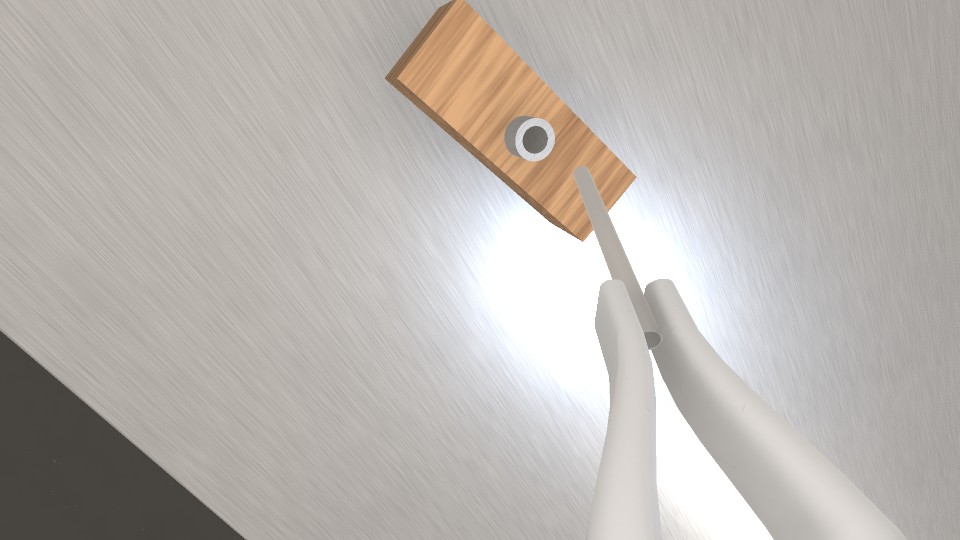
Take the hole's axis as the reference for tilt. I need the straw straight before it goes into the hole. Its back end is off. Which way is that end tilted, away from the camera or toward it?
Toward the camera.
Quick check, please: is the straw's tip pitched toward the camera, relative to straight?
No
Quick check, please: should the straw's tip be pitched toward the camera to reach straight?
Yes
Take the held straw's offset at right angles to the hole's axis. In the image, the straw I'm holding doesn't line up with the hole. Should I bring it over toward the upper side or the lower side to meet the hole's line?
upper
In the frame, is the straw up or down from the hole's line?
It's down from the line in the frame.
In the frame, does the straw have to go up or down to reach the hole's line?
It has to go up in the frame.
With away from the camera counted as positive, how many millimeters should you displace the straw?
-8.6 mm
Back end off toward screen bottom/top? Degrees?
Toward screen bottom, 19°
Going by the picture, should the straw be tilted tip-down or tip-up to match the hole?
tip-down
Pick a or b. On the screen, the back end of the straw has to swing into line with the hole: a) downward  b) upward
b
